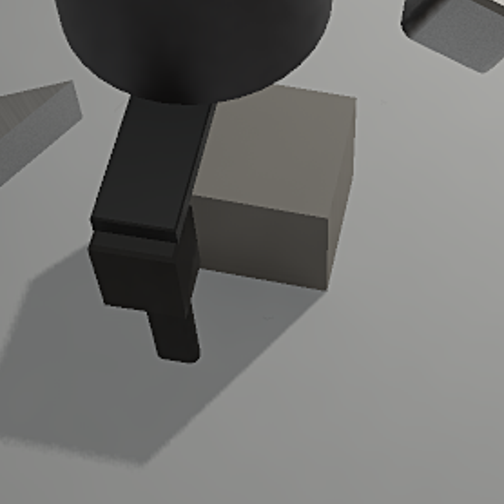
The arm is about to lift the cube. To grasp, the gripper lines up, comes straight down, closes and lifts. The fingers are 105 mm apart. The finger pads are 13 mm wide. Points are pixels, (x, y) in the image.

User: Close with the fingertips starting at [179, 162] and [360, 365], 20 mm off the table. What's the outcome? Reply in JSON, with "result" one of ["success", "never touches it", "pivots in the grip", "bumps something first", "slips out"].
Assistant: {"result": "slips out"}
